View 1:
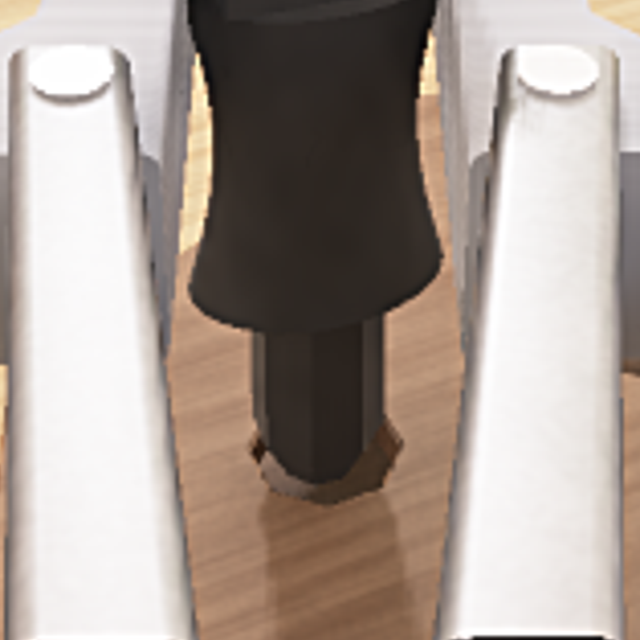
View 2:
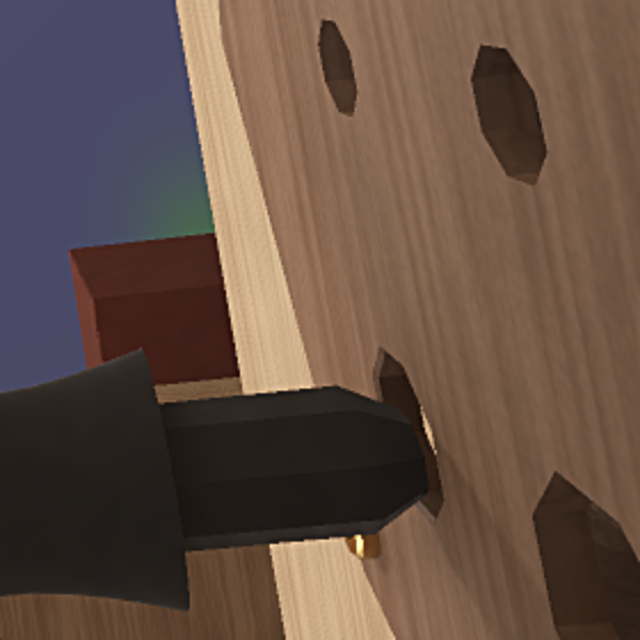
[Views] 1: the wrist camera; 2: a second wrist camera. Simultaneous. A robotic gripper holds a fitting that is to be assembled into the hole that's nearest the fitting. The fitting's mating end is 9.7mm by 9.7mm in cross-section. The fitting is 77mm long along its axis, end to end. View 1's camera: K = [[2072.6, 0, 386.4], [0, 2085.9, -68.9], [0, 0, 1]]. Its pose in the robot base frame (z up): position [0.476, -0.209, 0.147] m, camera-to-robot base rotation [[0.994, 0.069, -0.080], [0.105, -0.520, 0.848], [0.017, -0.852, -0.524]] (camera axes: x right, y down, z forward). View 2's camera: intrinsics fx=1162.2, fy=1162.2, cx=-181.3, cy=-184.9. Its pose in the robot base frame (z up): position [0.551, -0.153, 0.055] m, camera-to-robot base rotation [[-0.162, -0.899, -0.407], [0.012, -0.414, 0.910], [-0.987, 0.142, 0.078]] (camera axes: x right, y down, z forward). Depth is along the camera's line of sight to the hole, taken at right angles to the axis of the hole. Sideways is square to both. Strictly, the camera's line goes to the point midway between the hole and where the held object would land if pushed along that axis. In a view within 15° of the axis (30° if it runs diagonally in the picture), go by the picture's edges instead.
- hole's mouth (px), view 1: (325,446)
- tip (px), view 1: (318,457)
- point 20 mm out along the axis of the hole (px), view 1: (325,255)
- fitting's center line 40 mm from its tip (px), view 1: (315,45)
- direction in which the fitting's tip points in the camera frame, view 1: [-0.01, 0.85, 0.52]
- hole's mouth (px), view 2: (405,433)
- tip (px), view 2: (411,452)
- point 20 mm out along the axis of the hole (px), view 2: (155,457)
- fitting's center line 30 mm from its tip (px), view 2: (33,489)
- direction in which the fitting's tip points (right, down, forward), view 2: [0.99, -0.15, -0.08]
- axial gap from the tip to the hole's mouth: 0.2 mm
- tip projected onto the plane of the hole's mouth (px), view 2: (413,452)
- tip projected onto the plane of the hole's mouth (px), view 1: (318,458)
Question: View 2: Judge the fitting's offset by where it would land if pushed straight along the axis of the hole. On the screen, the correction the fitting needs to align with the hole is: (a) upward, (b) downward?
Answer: (a) upward
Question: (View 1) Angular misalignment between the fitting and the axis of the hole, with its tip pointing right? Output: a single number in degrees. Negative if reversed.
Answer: 0
